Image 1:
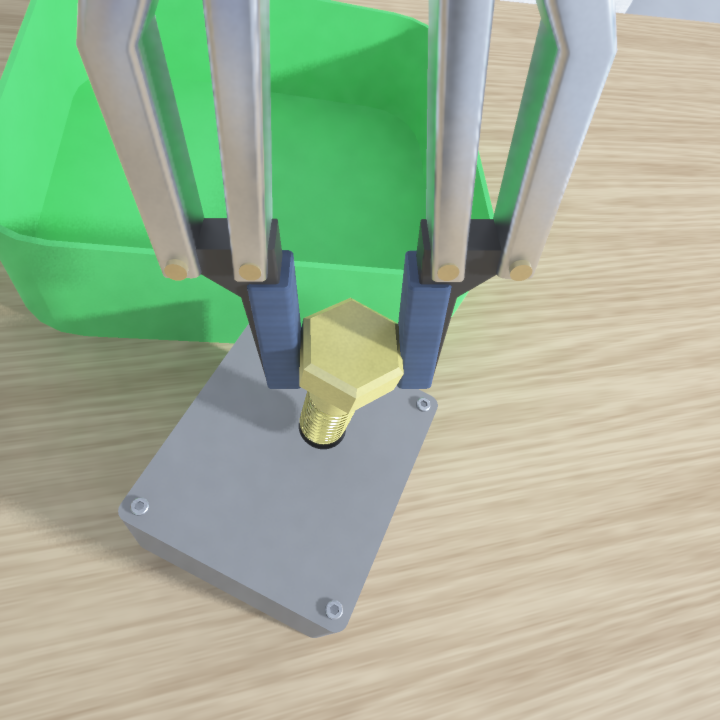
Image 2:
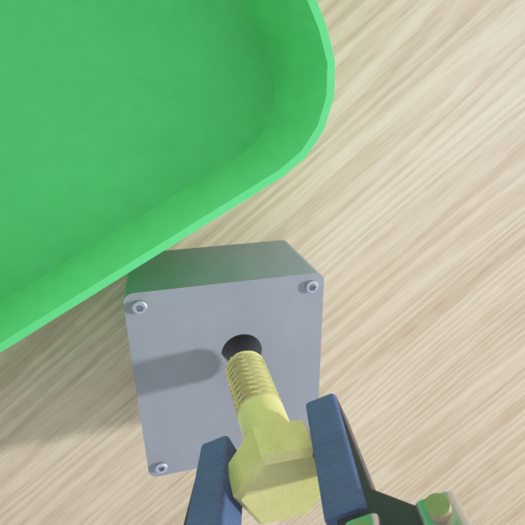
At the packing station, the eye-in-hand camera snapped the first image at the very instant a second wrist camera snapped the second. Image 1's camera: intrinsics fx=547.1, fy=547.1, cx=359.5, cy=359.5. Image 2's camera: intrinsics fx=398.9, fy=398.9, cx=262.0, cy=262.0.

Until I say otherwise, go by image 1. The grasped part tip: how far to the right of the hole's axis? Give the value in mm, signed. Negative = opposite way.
-0.5

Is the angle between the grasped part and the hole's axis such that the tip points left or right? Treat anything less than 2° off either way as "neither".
neither

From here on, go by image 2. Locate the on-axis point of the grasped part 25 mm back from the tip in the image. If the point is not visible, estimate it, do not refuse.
(259, 410)

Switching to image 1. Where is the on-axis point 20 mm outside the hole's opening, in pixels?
(332, 403)

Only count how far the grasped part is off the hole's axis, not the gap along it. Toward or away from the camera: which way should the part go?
Away from the camera

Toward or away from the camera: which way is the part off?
Toward the camera

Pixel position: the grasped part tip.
(322, 422)

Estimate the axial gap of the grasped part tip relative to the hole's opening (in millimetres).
7.2

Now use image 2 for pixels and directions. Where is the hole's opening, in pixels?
(241, 352)

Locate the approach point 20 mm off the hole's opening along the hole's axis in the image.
(252, 382)

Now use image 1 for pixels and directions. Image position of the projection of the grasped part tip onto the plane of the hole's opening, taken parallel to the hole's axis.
(319, 430)

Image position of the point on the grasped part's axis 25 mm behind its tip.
(334, 392)

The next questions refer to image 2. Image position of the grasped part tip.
(244, 366)

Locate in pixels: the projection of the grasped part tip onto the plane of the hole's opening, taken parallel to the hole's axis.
(241, 356)

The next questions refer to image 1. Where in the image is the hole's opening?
(322, 426)
